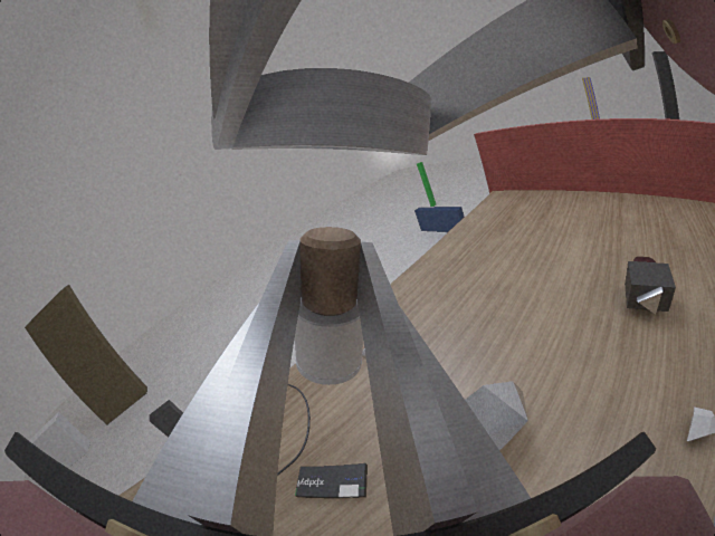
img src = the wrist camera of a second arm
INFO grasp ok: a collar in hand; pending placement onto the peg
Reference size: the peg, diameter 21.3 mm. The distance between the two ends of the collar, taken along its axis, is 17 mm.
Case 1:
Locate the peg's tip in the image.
[330, 233]
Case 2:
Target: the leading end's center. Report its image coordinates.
[329, 148]
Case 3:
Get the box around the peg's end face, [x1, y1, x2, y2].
[305, 226, 355, 241]
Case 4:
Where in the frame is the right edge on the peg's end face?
[355, 234]
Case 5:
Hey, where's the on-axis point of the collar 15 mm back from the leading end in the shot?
[331, 100]
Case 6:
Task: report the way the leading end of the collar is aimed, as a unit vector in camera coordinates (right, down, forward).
[-0.06, 0.91, 0.40]
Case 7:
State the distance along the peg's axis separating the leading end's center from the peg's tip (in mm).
29.0 mm
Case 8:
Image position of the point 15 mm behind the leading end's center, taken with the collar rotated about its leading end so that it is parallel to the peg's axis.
[331, 100]
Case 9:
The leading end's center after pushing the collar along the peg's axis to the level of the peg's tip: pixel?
[325, 238]
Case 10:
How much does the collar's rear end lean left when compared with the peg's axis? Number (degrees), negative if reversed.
0
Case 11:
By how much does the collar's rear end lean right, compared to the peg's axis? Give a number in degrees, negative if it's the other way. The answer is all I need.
0
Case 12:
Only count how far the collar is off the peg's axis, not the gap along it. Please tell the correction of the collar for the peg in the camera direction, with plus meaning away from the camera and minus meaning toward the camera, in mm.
+6.0 mm
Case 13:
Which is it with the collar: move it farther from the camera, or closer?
Move it farther from the camera, 6.0 mm.
